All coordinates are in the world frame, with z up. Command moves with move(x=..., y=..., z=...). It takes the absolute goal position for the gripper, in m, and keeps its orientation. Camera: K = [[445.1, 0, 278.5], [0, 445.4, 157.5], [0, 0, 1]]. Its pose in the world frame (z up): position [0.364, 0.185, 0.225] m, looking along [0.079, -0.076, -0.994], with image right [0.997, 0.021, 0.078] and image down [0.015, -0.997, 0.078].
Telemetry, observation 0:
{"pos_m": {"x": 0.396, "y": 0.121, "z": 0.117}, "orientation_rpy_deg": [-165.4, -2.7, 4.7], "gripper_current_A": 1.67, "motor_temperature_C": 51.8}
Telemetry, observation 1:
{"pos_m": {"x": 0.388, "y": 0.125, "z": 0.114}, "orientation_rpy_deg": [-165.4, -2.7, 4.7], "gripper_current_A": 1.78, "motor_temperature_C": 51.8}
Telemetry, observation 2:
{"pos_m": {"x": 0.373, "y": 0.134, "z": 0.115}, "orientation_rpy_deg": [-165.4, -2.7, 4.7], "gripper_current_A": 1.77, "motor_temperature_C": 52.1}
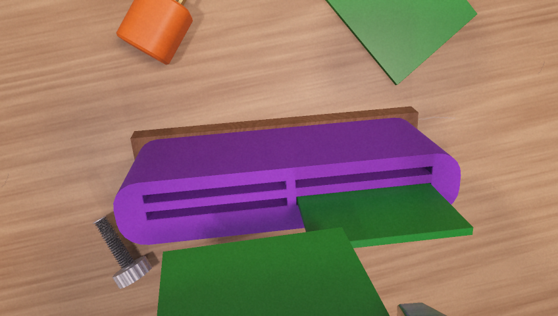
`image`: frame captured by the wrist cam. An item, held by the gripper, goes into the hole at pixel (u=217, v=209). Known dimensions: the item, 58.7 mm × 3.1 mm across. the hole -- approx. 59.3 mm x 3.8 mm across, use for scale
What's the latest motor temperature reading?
52.1 C
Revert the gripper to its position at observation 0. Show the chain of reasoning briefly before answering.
Now at {"x": 0.373, "y": 0.134, "z": 0.115}
Move by {"x": 0.023, "y": -0.013, "z": 0.002}
x: 0.373 + 0.023 = 0.396
y: 0.134 - 0.013 = 0.121
z: 0.115 + 0.002 = 0.117
Answer: move(x=0.396, y=0.121, z=0.117)
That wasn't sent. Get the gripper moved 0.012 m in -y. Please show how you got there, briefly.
Now at {"x": 0.373, "y": 0.134, "z": 0.115}
Move by {"x": 0.000, "y": -0.012, "z": 0.000}
x: 0.373 + 0.000 = 0.373
y: 0.134 - 0.012 = 0.122
z: 0.115 + 0.000 = 0.115
Answer: move(x=0.373, y=0.122, z=0.115)
